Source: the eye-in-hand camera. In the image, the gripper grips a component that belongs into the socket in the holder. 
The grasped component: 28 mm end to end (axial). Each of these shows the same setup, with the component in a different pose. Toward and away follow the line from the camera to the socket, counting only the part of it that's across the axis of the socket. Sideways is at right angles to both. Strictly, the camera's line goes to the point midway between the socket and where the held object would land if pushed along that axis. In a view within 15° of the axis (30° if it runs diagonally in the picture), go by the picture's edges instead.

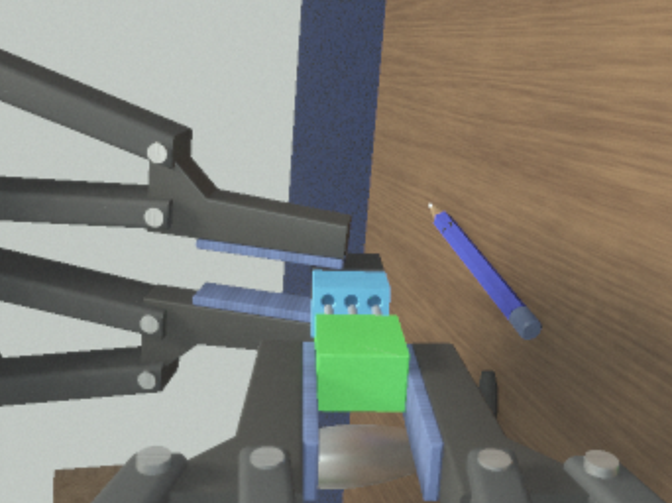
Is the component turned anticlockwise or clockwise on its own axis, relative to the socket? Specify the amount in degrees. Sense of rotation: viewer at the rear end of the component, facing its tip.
0 degrees
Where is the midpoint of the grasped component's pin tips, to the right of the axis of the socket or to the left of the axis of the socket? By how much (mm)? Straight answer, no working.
0.0 mm
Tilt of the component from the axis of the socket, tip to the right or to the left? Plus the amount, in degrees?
0 degrees

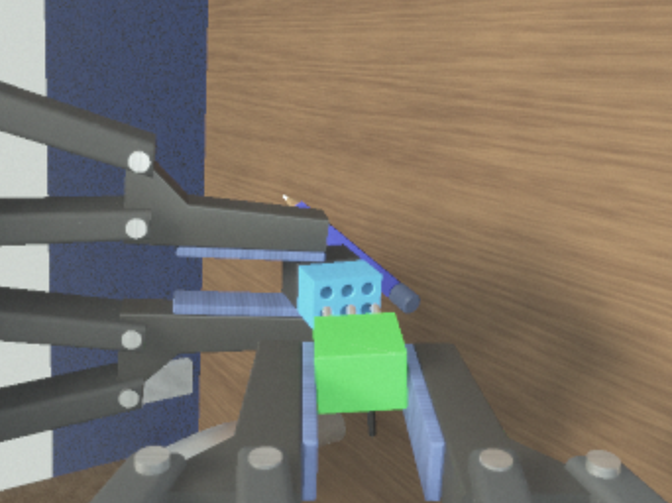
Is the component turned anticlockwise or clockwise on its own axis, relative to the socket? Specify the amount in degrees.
5 degrees anticlockwise
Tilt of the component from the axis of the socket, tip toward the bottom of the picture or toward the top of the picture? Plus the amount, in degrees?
13 degrees up

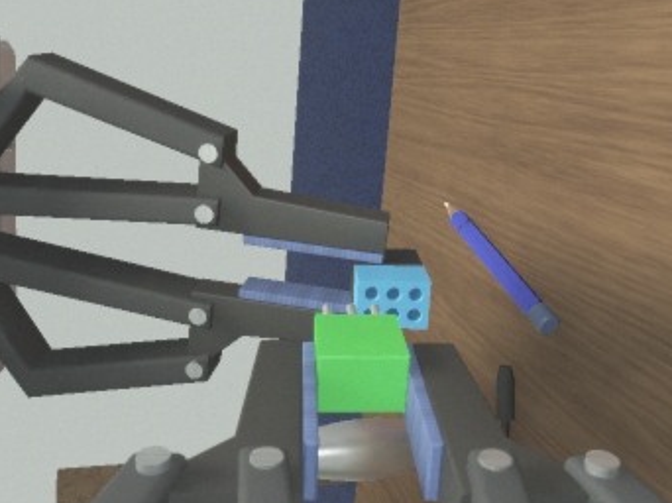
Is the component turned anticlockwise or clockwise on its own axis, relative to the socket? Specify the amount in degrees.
0 degrees
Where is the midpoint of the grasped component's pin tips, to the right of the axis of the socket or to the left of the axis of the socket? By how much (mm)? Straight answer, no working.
9.9 mm left
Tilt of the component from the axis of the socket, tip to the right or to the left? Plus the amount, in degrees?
1 degree left

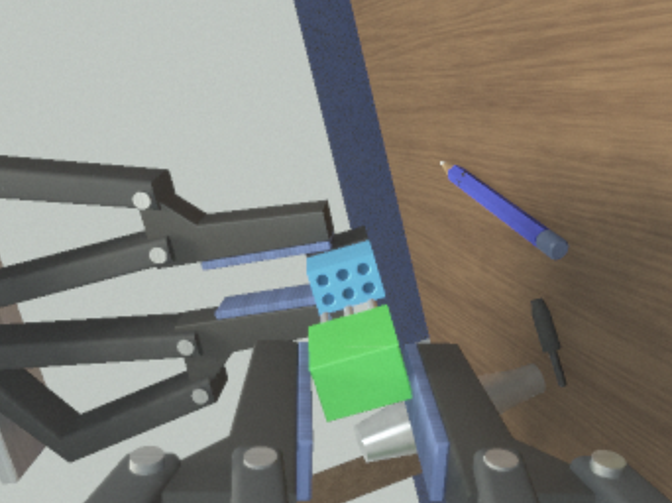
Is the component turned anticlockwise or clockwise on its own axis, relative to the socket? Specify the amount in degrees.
0 degrees
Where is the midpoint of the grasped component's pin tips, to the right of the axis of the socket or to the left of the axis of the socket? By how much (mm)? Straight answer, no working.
0.0 mm
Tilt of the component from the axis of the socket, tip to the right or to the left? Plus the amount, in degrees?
0 degrees

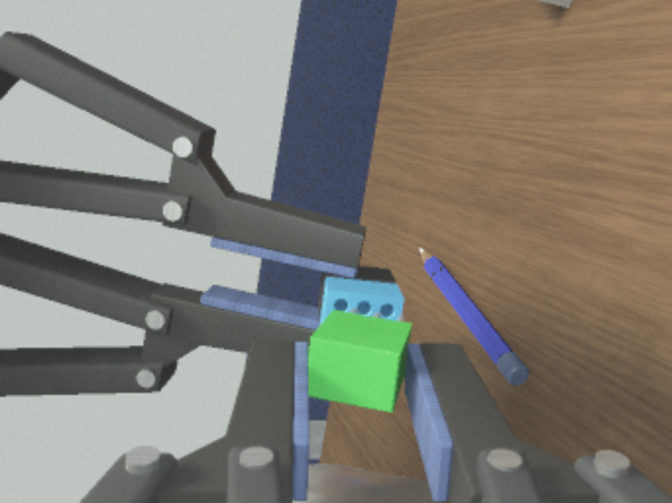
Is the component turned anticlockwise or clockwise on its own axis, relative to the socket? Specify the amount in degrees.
1 degree anticlockwise
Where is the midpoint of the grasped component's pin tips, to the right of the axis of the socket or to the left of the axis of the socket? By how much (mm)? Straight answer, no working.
2.3 mm right
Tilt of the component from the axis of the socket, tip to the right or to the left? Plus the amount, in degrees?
14 degrees right

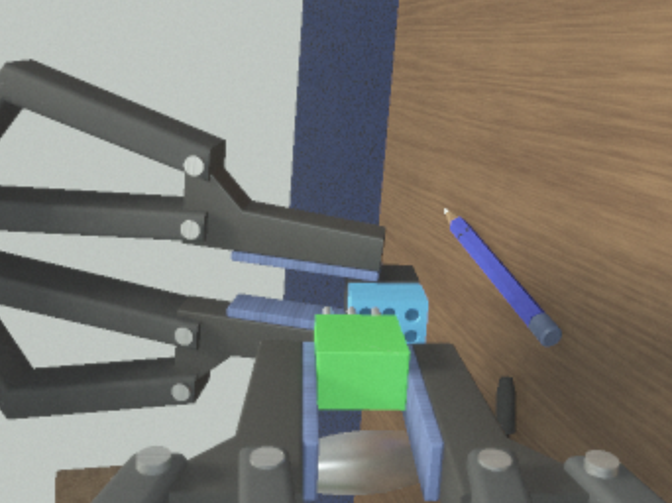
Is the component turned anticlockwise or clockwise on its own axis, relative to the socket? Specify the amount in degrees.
0 degrees
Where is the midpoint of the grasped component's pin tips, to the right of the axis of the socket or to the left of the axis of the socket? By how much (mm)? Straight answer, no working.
7.8 mm left
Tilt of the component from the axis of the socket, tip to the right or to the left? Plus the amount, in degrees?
1 degree left

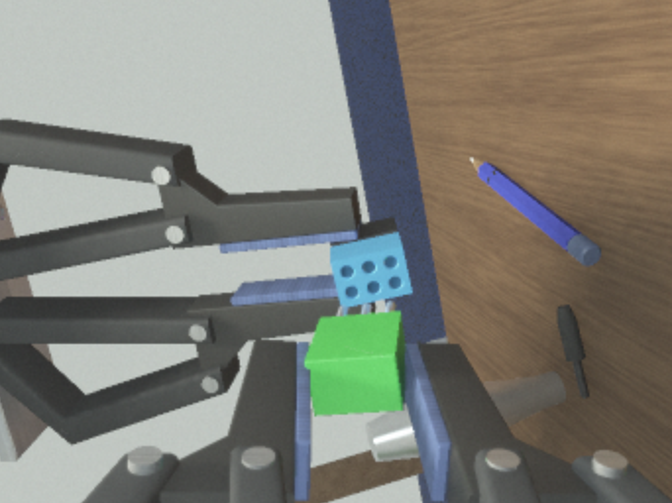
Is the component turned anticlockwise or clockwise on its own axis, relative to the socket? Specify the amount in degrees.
4 degrees clockwise
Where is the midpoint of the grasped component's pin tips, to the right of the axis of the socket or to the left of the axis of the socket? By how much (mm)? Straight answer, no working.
1.7 mm left
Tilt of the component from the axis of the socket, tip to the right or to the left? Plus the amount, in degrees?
8 degrees right

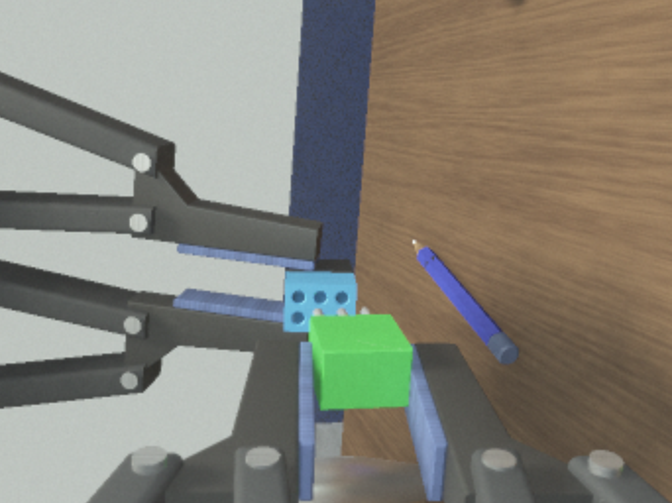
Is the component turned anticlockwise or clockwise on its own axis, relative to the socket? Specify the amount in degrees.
0 degrees
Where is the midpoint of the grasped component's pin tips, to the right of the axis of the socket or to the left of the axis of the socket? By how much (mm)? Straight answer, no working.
4.2 mm right
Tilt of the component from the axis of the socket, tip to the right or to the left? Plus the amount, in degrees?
6 degrees left
